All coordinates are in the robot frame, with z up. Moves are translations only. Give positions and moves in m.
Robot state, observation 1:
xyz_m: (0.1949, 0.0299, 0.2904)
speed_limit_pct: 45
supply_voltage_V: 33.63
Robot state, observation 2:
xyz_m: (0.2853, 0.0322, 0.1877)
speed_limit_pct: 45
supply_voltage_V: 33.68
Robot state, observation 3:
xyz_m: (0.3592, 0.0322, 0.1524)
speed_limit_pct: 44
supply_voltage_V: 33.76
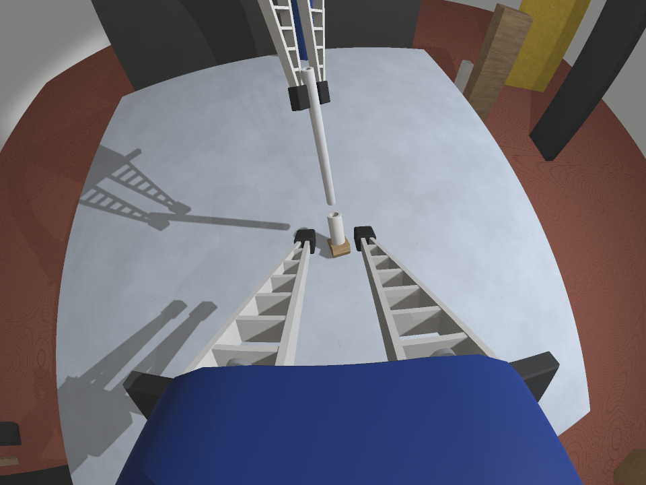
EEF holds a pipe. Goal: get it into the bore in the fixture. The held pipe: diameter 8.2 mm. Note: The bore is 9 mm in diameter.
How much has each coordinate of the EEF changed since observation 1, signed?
(0.1643, 0.0023, -0.1380)

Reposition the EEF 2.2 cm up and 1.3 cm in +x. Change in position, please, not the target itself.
(0.0130, 0.0000, 0.0220)
